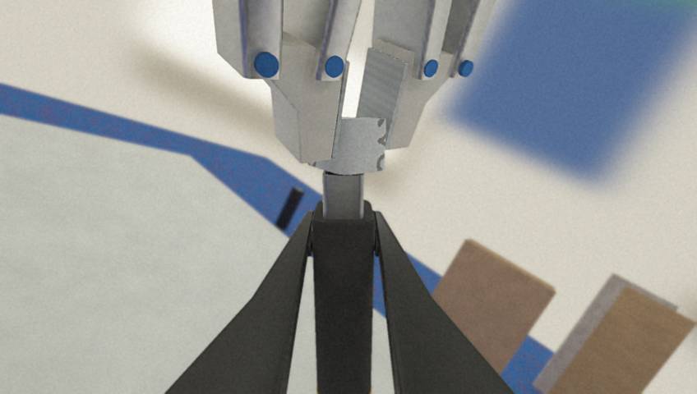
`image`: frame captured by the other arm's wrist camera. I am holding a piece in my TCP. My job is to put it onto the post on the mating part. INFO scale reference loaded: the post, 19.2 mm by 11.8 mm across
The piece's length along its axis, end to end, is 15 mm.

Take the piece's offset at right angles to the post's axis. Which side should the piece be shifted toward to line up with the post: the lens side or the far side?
the lens side
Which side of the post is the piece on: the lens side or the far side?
the far side
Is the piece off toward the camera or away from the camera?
away from the camera
